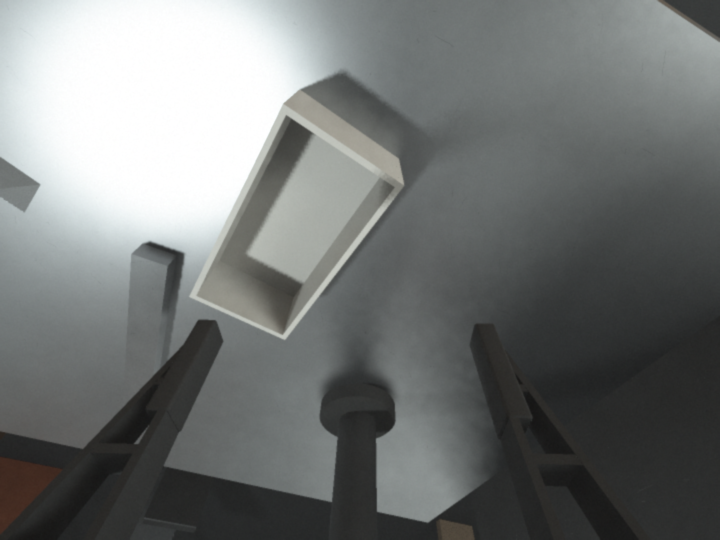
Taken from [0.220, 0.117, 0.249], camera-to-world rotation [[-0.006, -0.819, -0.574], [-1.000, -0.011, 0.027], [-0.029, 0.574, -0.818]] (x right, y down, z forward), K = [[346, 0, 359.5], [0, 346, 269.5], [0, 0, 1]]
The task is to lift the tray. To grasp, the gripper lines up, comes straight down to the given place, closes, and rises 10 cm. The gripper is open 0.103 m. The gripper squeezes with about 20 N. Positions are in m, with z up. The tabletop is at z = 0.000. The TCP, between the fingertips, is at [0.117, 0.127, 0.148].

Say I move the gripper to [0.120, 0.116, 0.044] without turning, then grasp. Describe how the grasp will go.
It's held firmly, and lifts cleanly.

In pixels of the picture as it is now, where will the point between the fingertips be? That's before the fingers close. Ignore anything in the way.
[370, 213]
